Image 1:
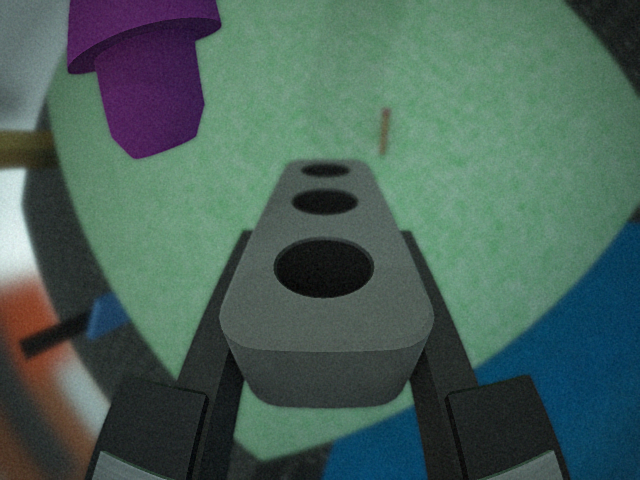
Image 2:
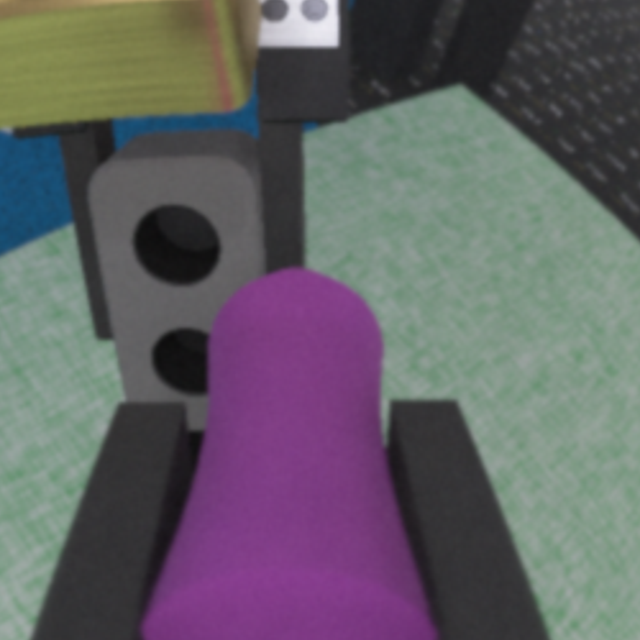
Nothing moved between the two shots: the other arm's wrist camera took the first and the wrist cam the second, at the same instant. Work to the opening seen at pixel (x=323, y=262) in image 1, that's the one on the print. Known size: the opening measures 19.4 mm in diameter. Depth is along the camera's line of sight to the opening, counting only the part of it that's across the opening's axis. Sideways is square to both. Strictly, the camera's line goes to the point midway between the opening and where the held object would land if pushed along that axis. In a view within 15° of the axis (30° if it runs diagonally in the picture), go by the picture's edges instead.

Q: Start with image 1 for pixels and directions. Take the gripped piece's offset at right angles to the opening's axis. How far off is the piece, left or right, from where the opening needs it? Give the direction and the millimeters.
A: 27.5 mm left
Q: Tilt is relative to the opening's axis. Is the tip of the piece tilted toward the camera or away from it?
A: away
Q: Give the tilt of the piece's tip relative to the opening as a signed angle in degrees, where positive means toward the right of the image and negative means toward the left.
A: +5°
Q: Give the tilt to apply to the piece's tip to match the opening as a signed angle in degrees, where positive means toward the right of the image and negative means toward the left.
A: -5°
